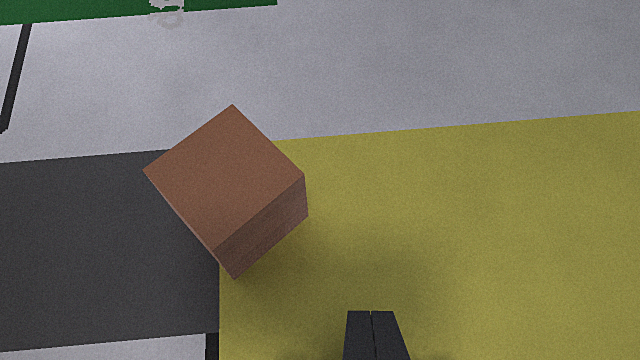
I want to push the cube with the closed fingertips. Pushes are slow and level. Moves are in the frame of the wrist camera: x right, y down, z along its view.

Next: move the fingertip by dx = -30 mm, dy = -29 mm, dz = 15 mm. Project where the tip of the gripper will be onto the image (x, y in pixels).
(258, 226)

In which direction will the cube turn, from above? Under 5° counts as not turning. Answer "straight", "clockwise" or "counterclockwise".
straight
